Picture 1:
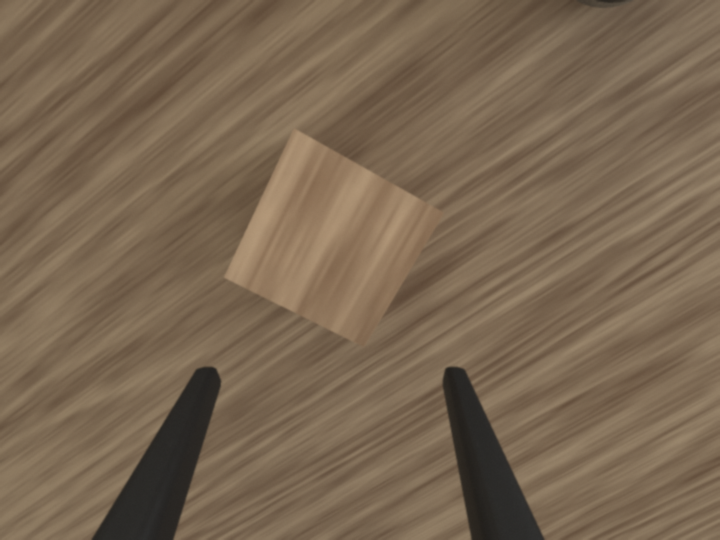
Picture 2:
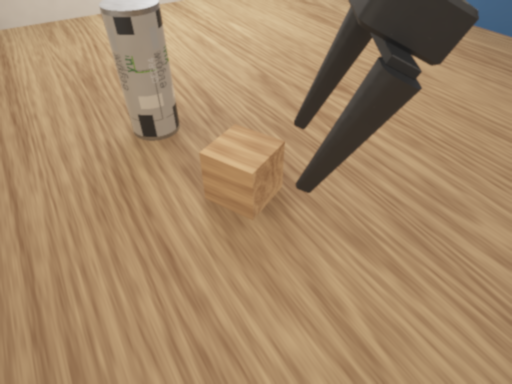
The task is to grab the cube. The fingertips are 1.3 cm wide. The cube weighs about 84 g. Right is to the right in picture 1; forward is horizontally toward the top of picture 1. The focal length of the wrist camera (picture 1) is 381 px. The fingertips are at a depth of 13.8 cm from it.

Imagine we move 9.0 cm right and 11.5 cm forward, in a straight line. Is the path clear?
No

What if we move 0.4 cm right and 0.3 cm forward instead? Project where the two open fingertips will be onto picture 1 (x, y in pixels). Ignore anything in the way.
(230, 368) and (455, 368)

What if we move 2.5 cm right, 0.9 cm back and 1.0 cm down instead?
(294, 381) and (500, 381)

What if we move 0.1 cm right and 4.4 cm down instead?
(255, 326) and (426, 326)

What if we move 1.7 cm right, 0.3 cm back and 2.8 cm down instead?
(282, 348) and (469, 347)
